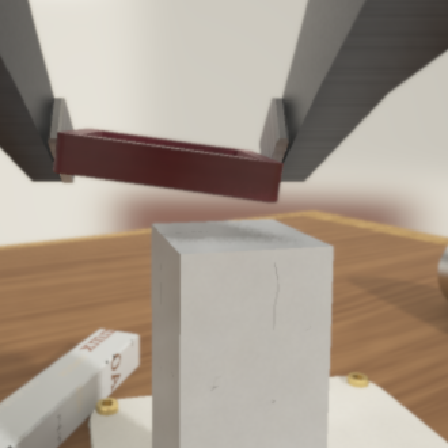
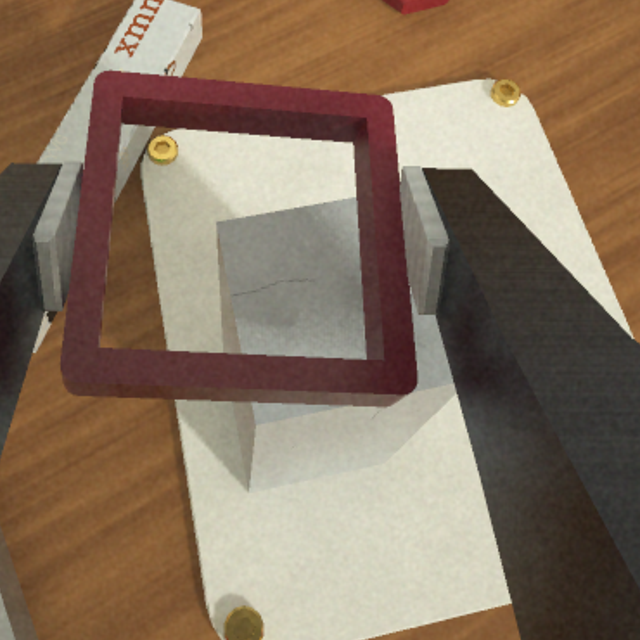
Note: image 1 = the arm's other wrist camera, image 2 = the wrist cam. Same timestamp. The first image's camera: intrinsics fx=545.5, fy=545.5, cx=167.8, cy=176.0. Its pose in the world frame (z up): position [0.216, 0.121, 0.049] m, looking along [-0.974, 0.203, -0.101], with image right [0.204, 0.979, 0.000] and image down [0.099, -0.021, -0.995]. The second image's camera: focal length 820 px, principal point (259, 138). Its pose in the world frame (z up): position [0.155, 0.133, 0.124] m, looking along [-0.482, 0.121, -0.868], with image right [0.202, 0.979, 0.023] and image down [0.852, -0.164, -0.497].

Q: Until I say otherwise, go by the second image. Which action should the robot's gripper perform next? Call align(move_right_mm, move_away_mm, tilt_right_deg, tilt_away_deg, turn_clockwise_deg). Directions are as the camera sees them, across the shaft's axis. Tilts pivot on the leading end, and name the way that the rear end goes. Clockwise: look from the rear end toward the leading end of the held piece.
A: align(12.2, -0.8, -8, -1, -12)
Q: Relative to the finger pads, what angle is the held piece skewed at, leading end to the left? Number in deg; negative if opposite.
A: +8
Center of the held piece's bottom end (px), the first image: (165, 176)
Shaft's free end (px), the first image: (233, 234)
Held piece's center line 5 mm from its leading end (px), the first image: (169, 149)
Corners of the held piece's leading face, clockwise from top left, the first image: (50, 172), (85, 156), (246, 179), (279, 204)
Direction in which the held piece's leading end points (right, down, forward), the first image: [-0.14, 0.98, 0.11]
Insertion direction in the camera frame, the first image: [0.00, 0.99, 0.10]
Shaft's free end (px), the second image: (337, 297)
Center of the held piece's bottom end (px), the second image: (238, 242)
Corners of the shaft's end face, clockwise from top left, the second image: (216, 222), (406, 187), (469, 380), (255, 425)
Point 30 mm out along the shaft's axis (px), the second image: (373, 185)
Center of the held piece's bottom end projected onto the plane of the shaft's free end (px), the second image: (237, 274)
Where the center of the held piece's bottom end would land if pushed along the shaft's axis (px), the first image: (165, 230)
